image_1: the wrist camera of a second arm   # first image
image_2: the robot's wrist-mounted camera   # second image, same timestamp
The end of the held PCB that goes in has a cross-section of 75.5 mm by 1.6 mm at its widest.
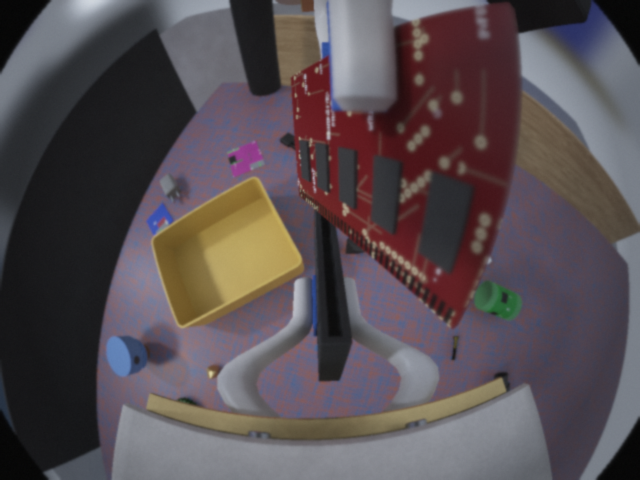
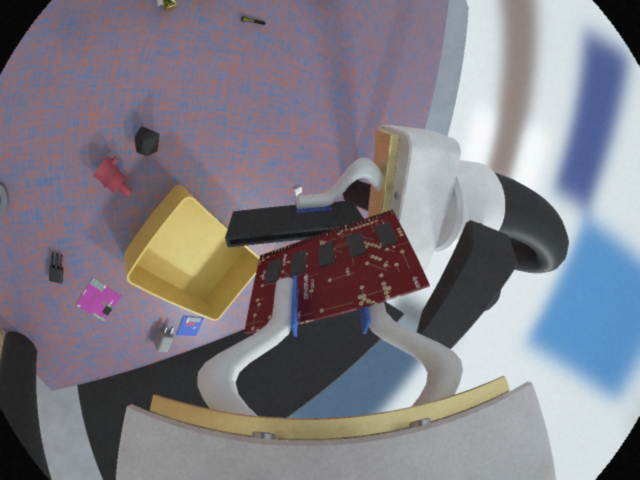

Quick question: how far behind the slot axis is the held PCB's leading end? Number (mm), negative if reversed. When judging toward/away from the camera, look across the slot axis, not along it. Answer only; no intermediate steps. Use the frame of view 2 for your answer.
-2.8
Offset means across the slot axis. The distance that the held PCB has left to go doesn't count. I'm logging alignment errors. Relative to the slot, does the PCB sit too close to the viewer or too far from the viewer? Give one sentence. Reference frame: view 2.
It sits too close to the viewer.
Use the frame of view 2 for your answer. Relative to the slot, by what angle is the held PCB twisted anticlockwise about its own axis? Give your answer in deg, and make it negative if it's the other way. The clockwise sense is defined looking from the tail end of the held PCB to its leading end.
23
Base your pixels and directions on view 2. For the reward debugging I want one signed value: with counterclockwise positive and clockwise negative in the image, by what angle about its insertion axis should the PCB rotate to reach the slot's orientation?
-23°
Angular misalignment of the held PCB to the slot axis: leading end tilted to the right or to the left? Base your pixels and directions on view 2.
right
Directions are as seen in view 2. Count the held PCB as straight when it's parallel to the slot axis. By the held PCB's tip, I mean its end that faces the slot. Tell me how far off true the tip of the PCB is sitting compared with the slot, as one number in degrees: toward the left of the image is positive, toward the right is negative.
-8°
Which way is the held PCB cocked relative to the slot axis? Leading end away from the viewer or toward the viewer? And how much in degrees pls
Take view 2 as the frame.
2° toward
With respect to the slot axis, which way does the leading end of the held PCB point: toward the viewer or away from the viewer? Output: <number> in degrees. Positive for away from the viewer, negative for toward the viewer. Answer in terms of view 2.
-2
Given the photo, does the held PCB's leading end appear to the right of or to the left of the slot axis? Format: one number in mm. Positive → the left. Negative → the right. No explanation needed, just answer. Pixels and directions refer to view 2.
-13.2
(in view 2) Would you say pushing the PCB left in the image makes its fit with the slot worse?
No
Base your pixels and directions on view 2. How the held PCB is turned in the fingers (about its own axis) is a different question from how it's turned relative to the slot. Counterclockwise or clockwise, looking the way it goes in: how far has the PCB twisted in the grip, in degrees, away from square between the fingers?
counterclockwise, 23 degrees
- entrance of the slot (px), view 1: (326, 232)
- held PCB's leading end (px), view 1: (348, 234)
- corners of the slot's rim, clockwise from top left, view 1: (318, 185), (325, 186), (343, 335), (328, 335)
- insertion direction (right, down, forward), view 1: [-0.02, 0.78, 0.62]
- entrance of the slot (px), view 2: (297, 235)
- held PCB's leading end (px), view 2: (322, 234)
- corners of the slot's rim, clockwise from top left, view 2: (229, 240), (363, 226), (363, 231), (230, 244)
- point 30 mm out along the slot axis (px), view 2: (303, 272)
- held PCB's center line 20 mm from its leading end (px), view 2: (324, 261)
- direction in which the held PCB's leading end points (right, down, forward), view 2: [-0.04, -0.64, 0.77]
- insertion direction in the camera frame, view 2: [-0.18, -0.58, 0.80]
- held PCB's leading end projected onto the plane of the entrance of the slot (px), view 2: (319, 225)
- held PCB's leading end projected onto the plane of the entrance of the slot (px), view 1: (345, 257)
